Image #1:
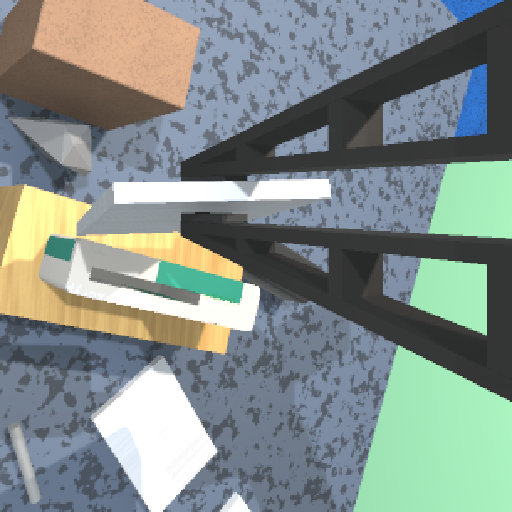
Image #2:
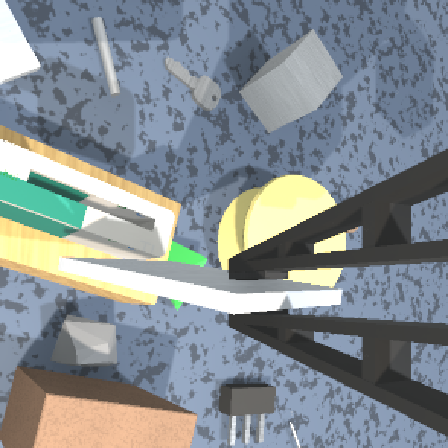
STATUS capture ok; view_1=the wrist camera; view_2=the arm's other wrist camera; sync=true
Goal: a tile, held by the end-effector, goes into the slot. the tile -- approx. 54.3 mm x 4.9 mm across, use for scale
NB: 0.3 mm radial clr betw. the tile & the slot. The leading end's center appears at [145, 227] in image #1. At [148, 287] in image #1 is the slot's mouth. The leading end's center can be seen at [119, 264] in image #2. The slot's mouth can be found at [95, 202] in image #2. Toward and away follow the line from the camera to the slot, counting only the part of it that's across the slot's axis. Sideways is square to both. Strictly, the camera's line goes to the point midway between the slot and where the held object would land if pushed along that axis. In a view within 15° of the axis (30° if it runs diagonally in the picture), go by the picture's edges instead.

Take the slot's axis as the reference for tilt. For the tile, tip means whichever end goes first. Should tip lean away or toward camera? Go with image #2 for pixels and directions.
away

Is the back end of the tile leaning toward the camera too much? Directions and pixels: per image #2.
No

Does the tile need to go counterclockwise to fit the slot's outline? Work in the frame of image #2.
No

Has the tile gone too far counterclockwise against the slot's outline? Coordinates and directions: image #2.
Yes

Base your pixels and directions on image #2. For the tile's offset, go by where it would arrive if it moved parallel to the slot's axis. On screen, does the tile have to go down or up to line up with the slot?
Up

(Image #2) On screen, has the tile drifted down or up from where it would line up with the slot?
Down
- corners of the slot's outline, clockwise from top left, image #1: [92, 266], [200, 293], [198, 305], [88, 280]
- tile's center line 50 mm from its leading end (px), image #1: [187, 208]
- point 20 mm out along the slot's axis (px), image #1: [176, 296]
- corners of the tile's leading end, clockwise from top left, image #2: [59, 256], [169, 260], [168, 271], [58, 270]
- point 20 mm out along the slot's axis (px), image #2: [113, 192]
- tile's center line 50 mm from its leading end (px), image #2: [217, 284]
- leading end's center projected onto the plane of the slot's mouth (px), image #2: [111, 266]
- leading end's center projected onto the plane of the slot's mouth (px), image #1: [133, 225]
